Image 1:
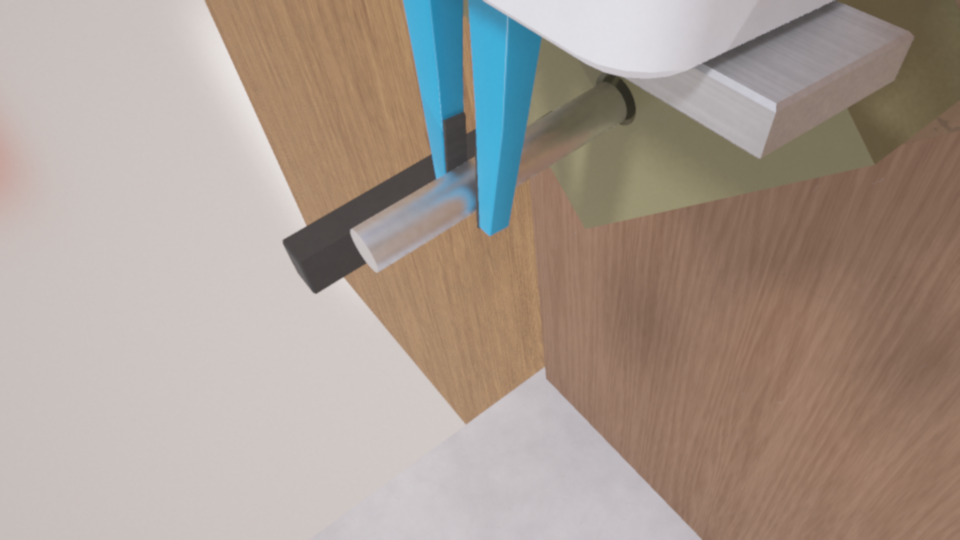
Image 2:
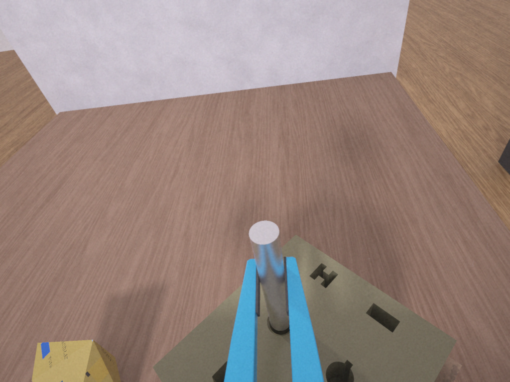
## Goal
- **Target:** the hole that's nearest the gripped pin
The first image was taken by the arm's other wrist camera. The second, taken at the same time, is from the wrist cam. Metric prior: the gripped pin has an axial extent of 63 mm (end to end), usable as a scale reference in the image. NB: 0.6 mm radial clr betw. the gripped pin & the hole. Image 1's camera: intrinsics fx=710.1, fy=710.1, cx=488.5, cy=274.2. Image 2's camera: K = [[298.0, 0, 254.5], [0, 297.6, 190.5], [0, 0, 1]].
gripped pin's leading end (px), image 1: x=611, y=102
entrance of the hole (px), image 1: x=615, y=99
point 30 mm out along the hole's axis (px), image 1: x=506, y=165
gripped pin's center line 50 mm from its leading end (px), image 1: x=419, y=218
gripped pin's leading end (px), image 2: x=280, y=320
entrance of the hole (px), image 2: x=280, y=321
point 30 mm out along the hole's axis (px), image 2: x=273, y=288
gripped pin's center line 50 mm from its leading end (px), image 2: x=268, y=255
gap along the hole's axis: 1.3 mm
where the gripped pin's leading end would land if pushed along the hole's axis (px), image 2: x=280, y=321
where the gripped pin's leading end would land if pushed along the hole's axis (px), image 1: x=615, y=100

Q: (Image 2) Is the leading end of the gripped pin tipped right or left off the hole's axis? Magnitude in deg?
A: 0°

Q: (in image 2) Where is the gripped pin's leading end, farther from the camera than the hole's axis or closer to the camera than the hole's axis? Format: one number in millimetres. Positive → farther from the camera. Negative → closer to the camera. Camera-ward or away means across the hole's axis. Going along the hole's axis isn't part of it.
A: 0.2

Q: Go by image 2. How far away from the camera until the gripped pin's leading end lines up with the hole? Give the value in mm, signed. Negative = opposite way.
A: -0.2
